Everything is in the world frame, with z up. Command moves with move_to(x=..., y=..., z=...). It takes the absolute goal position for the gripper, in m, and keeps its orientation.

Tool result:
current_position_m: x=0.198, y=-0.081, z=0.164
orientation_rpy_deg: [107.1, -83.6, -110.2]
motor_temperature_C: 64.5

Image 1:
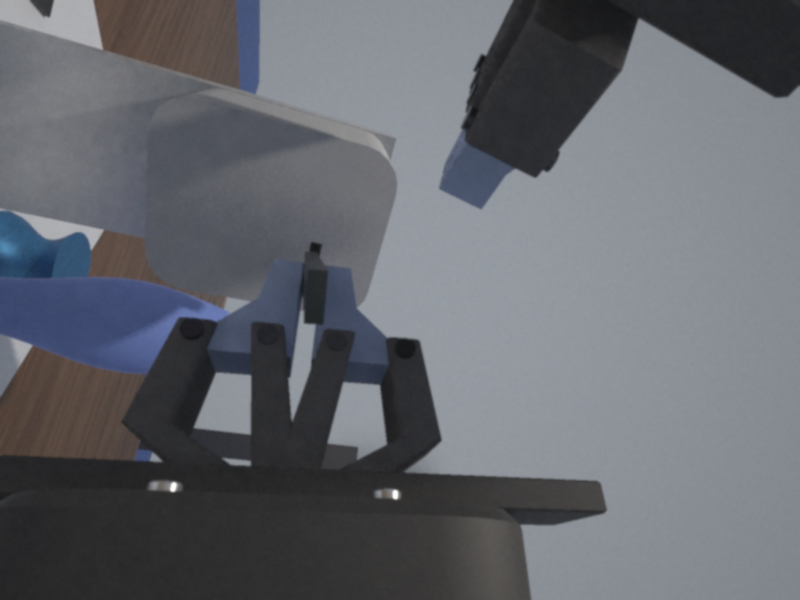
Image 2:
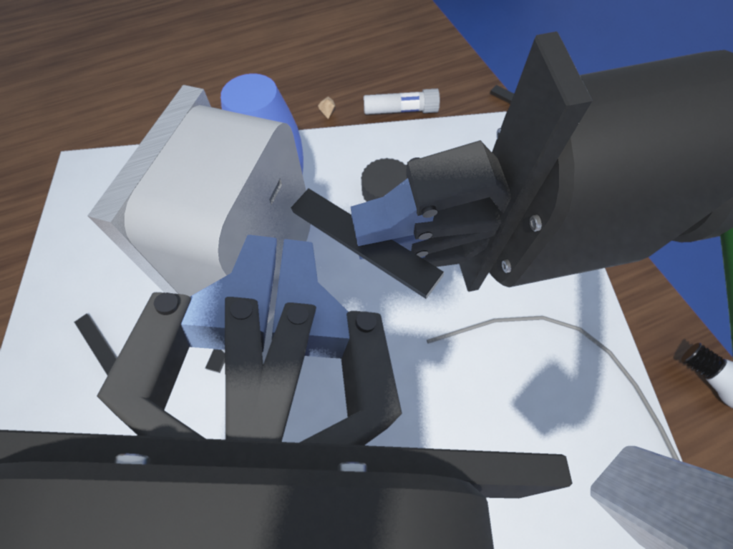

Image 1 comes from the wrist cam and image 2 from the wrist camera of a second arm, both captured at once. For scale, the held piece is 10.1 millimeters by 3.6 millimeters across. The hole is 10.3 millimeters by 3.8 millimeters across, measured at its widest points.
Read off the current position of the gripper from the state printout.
x=0.198, y=-0.081, z=0.164
